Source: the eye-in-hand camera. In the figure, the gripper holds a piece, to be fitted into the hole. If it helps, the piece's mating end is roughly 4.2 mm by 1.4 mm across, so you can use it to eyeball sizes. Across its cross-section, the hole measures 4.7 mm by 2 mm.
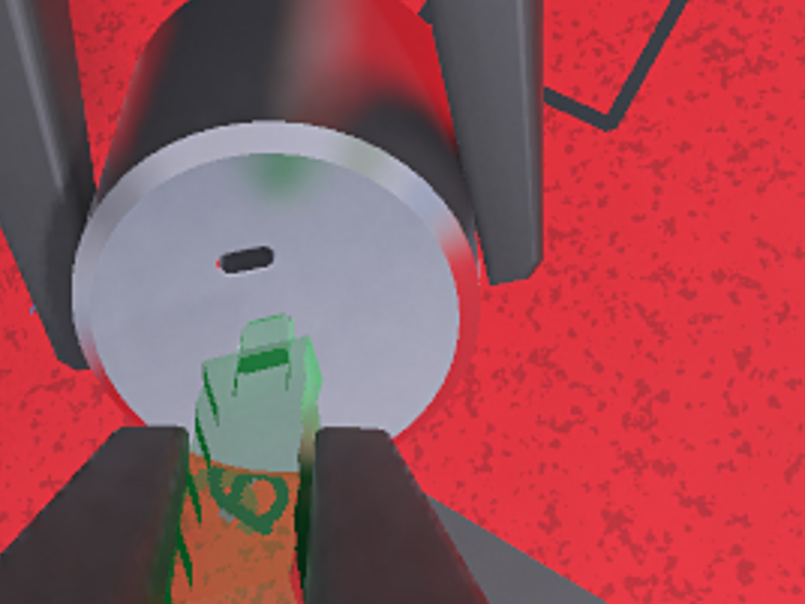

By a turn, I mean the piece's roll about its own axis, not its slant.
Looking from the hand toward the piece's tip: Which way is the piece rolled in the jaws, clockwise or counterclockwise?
Counterclockwise
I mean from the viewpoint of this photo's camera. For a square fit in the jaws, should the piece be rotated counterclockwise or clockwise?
Clockwise
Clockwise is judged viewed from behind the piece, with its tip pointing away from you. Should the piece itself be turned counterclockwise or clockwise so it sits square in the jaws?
Clockwise
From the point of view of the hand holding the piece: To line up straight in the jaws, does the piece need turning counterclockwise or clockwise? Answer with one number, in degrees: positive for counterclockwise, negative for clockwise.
-15
